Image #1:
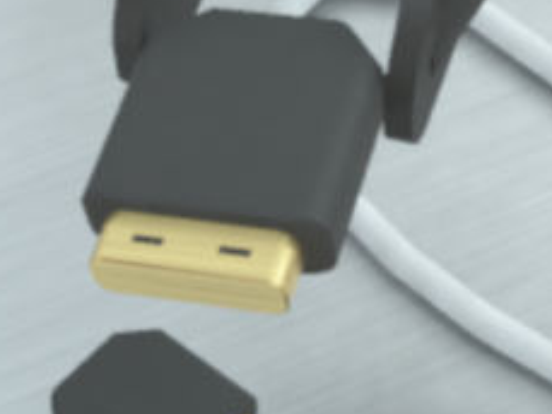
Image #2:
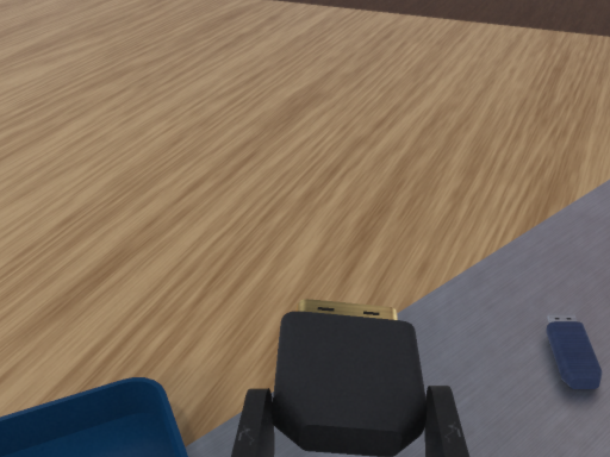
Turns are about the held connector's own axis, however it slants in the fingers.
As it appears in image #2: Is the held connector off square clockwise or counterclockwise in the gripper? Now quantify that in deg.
Clockwise, 8°
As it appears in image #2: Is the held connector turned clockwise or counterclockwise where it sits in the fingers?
Clockwise
